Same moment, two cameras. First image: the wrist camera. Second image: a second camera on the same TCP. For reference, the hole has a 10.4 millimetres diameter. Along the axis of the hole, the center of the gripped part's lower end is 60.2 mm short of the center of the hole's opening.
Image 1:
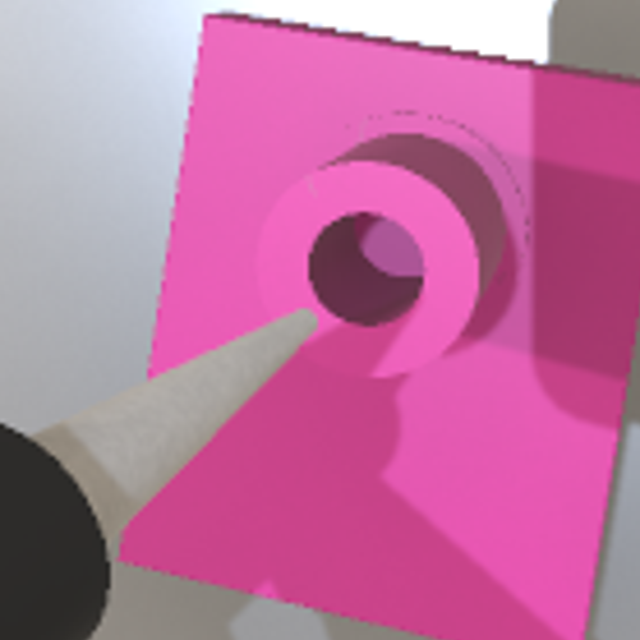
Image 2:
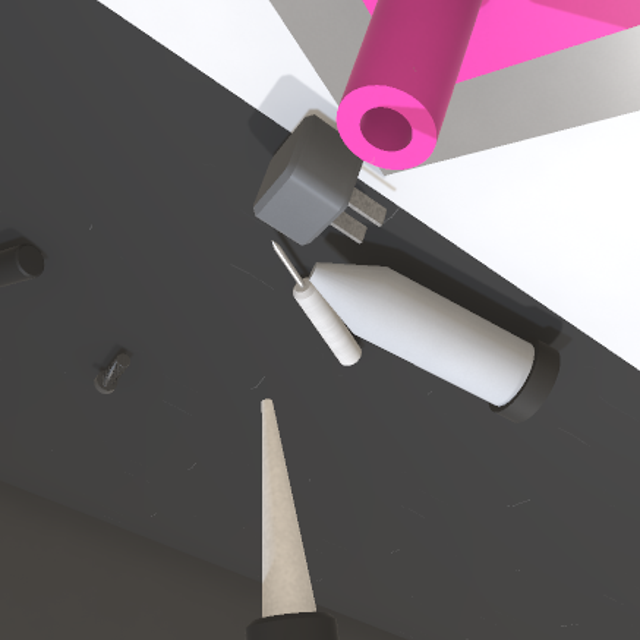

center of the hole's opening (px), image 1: (365, 269)
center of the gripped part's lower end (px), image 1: (306, 320)
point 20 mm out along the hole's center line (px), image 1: (339, 296)
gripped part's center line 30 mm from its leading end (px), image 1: (76, 484)
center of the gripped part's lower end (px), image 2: (267, 401)
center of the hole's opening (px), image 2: (386, 129)
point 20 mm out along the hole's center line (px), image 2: (356, 215)
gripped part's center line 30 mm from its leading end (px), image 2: (285, 572)
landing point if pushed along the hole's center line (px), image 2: (364, 126)
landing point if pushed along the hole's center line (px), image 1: (394, 232)
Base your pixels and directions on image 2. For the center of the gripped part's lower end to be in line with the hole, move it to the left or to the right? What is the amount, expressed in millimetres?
right, 4.1 mm
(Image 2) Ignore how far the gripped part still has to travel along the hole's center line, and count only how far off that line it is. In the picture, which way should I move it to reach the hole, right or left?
right
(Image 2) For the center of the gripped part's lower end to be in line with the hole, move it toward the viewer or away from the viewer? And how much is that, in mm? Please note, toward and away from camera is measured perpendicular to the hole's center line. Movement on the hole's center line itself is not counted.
toward, 1.4 mm
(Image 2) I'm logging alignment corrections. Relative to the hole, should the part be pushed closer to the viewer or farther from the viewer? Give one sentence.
It should be pushed closer to the viewer.
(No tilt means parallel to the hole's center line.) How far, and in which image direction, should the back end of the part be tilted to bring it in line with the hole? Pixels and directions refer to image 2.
24° to the left
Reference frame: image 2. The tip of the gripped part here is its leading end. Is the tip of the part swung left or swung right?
It's swung left.
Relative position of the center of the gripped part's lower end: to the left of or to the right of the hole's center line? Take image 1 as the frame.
right
